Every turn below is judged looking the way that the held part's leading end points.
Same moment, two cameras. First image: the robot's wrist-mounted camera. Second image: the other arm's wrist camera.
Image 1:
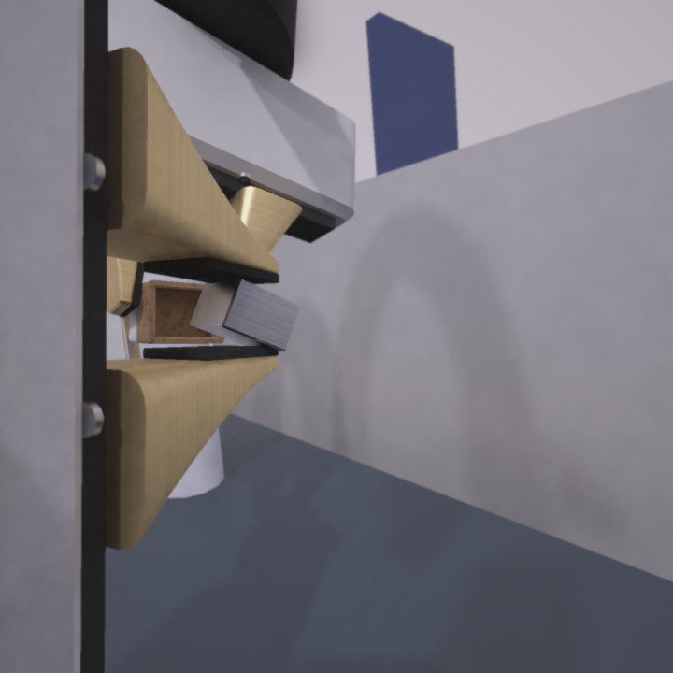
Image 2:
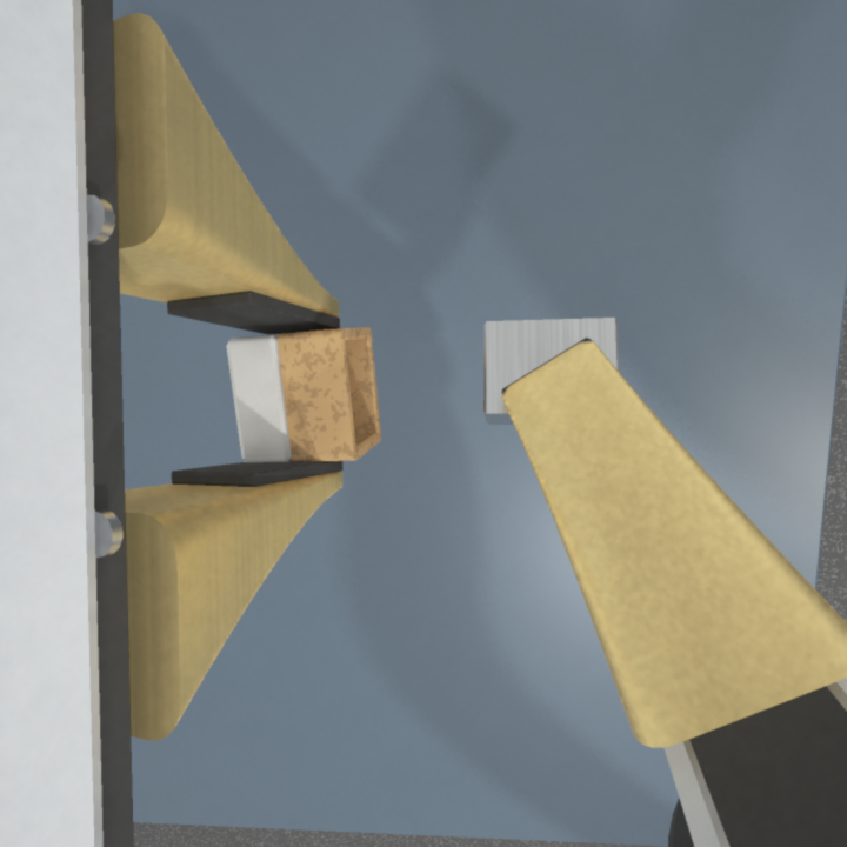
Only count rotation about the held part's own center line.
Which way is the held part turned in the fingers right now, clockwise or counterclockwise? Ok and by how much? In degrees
Clockwise, 19.6°
